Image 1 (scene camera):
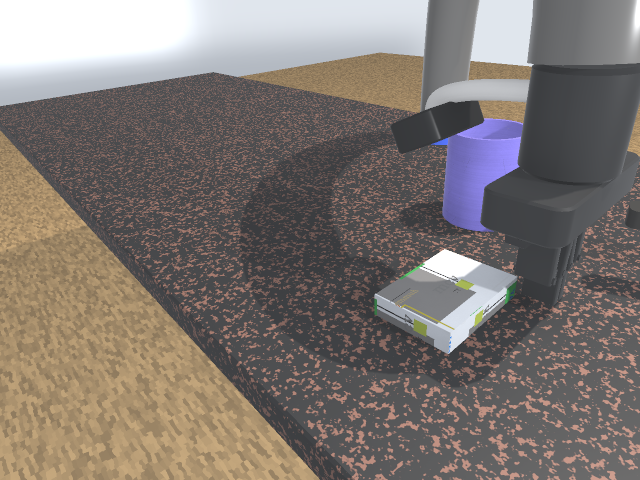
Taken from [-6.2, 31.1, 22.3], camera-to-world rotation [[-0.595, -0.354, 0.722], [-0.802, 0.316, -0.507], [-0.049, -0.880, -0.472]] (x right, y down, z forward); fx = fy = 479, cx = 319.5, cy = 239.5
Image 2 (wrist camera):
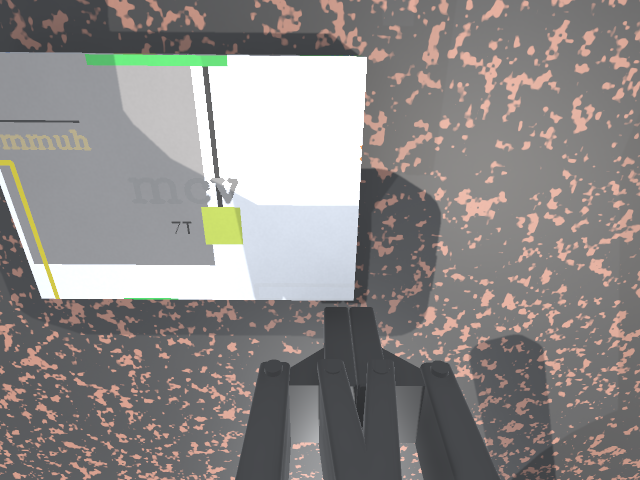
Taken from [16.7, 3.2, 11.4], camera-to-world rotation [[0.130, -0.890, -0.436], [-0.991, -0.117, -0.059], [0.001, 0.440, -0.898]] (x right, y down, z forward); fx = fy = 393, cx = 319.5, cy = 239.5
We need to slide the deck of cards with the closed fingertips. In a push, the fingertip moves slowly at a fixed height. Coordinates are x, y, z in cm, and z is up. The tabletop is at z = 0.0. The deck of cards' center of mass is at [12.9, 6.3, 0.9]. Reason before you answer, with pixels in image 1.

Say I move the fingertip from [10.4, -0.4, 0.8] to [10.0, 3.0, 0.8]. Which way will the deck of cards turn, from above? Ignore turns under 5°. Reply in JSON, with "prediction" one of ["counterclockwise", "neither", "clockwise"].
Center of mass: [446, 295]
Path: [526, 278] to [505, 297]
Looking along the push, its line passes 3.2 cm left of the center of mass.
Pushing on the left turns it clockwise.
Answer: {"prediction": "clockwise"}
